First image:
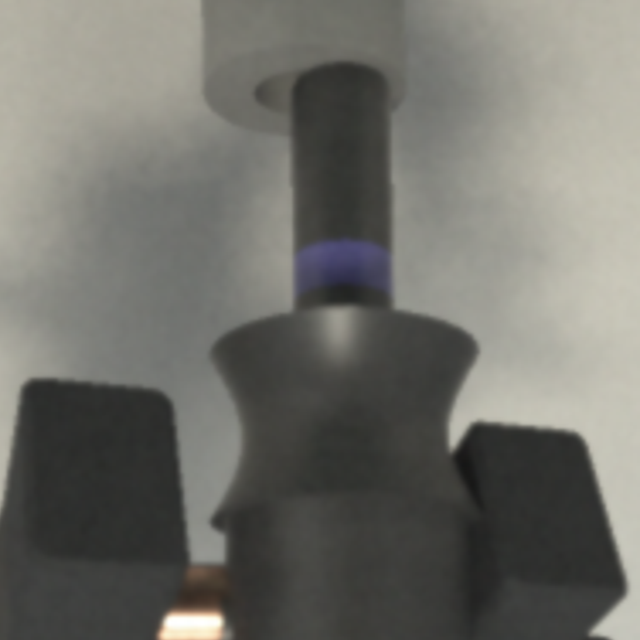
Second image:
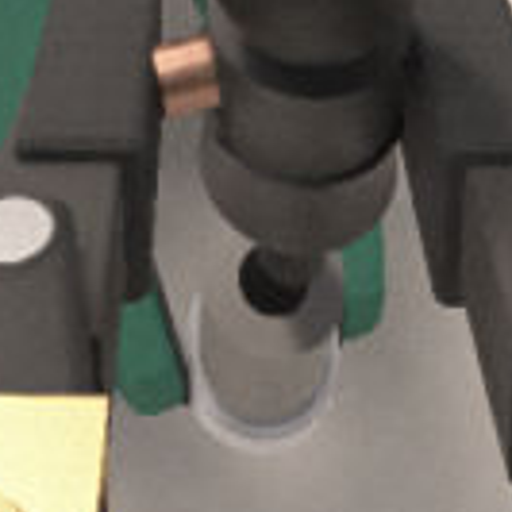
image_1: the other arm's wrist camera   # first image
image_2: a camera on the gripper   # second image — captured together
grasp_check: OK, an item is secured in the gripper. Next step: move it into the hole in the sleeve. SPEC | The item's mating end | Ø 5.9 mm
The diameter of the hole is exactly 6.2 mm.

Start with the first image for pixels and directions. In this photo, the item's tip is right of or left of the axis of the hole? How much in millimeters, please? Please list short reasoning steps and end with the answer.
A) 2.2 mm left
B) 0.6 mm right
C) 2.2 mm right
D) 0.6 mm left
Leading end at [341, 88], hole at [304, 93]
Gap along the axis ≈ 0.4 mm
Pushed straight in, it lands at [340, 82]
Its miss has a component of 36.3 px right
Scale that way ≈ 16.61 px/mm
Offset = 36.3 / 16.61 = 2.2 mm
So: C

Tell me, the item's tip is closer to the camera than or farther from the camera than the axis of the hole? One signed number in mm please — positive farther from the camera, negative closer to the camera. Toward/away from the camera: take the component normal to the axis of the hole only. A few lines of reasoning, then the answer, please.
The first image: leading end at [341, 88], hole at [304, 93]
The second image: leading end at [290, 252], hole at [273, 278]
Let g be the gap along the axis, d the offset away from the first image's camera, and s the offset to the right in the first image
s ≈ 2.2 mm
In the first image it looks -0.2 mm out along the axis: 0.91 g + 0.41 d - 0.01 s = -0.2
In the second image it looks 2.4 mm out along the axis: 0.33 g - 0.79 d + 0.52 s = 2.4
Solving: g = 0.4 mm, d = -1.4 mm
So: -1.4

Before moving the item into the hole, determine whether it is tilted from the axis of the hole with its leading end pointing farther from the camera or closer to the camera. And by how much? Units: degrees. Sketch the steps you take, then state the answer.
If it were straight, the item would be seen about 66° from end-on
It's seen about 60° from end-on
Its rear end leans 66 - 60 = 6° closer to the camera, so its leading end points farther from the camera
So: Farther, 6 deg
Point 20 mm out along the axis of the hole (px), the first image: [309, 423]
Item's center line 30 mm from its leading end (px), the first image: [346, 587]
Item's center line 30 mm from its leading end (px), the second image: [305, 54]
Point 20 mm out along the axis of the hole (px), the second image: [291, 182]
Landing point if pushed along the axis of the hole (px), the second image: [290, 253]

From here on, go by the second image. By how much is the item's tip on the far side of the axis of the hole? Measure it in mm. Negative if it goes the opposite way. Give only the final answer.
2.4

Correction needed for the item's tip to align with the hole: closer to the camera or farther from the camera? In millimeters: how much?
Closer, 2.4 mm
